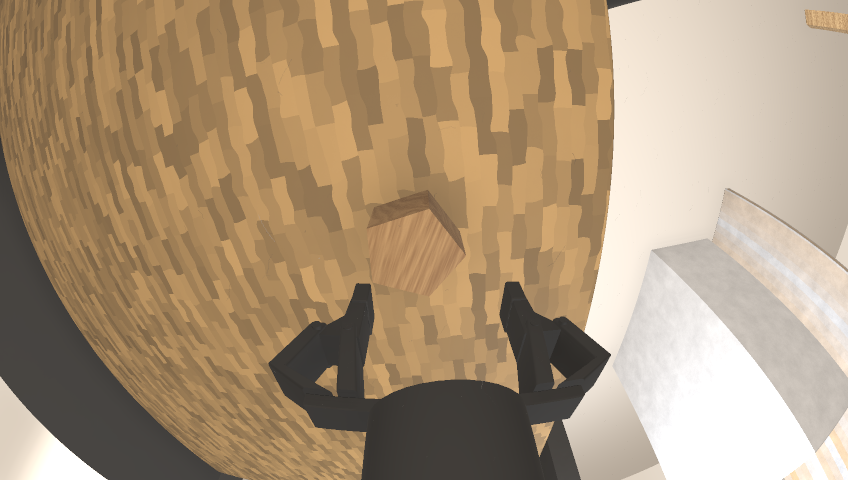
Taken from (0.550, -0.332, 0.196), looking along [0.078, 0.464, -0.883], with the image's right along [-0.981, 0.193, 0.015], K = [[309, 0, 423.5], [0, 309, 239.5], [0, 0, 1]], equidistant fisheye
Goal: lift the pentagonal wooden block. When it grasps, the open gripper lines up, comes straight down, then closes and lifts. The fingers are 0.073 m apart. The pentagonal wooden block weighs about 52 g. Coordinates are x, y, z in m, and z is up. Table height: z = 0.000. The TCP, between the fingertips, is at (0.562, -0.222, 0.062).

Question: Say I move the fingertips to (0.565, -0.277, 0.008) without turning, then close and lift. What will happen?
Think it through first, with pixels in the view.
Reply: Open fingertips: (356, 179) and (470, 179)
Their height above the table: 0.008 m
Way in: clear.
The fingers overlap it by 0.026 m from their tips.
They only catch its edge, so the first finger pushes it aside.
Answer: A finger catches its edge, and pushes it aside.

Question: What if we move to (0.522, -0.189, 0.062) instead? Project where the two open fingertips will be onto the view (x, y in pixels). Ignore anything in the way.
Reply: (451, 332) and (561, 325)

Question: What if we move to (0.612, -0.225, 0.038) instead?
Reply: (304, 283) and (414, 284)
